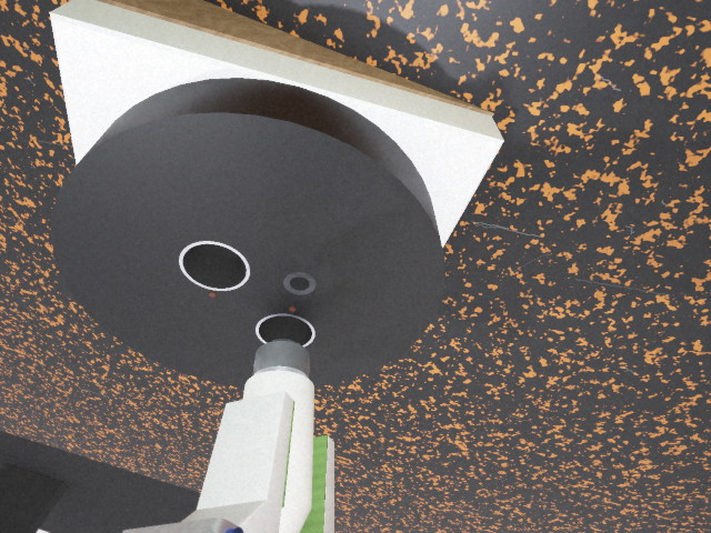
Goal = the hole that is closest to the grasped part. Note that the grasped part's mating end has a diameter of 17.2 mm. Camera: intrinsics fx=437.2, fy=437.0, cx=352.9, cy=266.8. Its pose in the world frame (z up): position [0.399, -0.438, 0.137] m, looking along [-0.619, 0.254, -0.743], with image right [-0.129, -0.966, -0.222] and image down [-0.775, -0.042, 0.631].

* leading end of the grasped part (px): (283, 349)
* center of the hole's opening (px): (285, 332)
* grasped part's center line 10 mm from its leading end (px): (281, 376)
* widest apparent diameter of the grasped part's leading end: 37 px
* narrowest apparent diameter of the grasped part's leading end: 21 px
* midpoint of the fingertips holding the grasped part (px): (283, 424)
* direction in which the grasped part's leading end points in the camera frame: [-0.04, -0.72, 0.70]
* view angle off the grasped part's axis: 57 degrees
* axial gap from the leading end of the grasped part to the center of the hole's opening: 6.8 mm
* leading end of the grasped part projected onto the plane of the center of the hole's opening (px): (285, 332)
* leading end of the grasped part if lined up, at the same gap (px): (283, 349)

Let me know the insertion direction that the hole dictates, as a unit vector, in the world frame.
[0.09, 0.21, -0.97]

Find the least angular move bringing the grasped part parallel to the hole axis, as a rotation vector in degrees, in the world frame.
[-2, 2, 0]

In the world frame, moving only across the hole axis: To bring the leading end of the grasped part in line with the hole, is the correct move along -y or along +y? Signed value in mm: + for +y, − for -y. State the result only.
0.1

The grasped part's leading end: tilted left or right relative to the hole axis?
left

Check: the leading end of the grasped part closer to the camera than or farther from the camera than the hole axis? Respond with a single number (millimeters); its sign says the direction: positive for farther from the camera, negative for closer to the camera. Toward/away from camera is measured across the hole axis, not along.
0.0

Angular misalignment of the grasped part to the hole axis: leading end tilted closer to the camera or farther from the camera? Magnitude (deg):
1 degree closer
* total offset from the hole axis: 0.1 mm
